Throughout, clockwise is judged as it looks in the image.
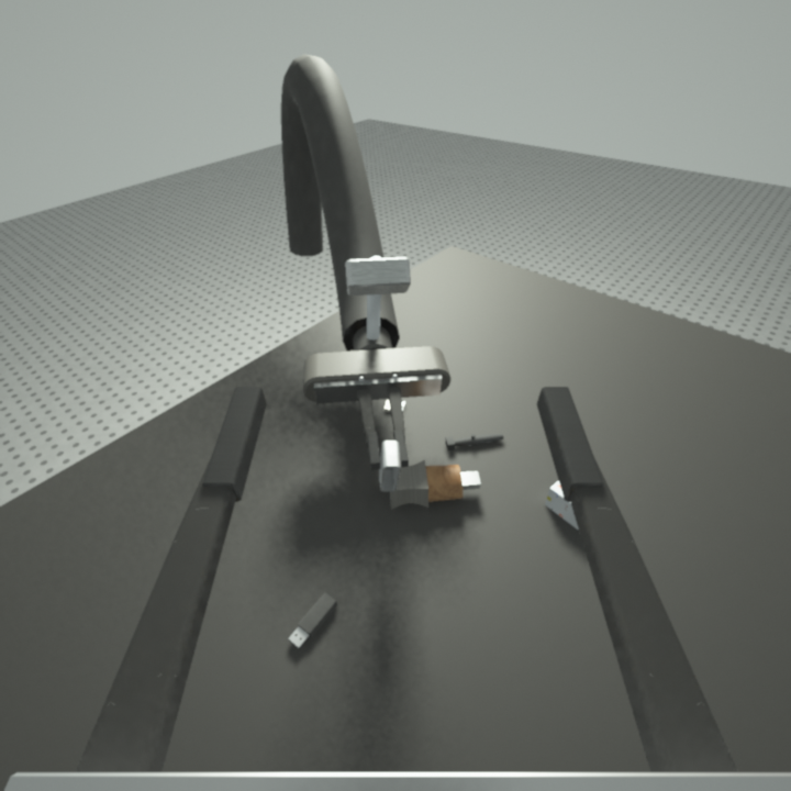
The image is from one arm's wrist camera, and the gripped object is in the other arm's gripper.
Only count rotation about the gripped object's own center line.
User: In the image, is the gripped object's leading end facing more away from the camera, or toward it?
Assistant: toward

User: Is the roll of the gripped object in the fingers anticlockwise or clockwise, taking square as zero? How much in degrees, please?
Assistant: clockwise, 5 deg
